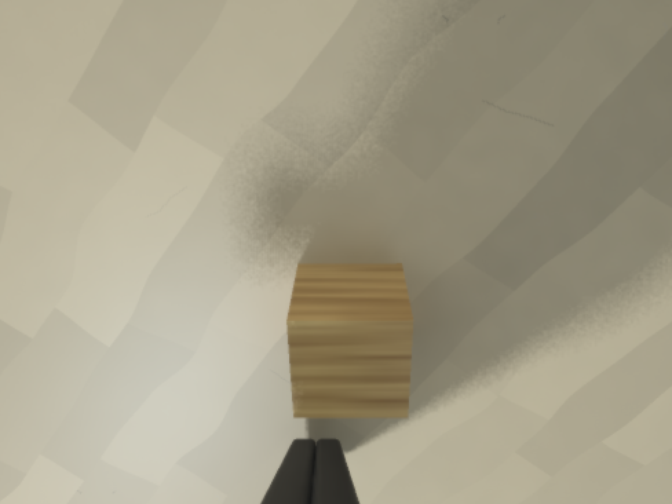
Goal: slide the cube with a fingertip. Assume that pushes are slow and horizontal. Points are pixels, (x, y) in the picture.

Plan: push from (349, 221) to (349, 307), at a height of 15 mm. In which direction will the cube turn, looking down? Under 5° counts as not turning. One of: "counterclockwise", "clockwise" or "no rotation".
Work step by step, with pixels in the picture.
In the picture, it goes mostly down.
The center of mass is at (350, 337). Projected to the push's height, it's at (350, 343).
The push's line passes through the center of mass.
Pushing down, through the center of mass, slides it with almost no turn.
Answer: no rotation
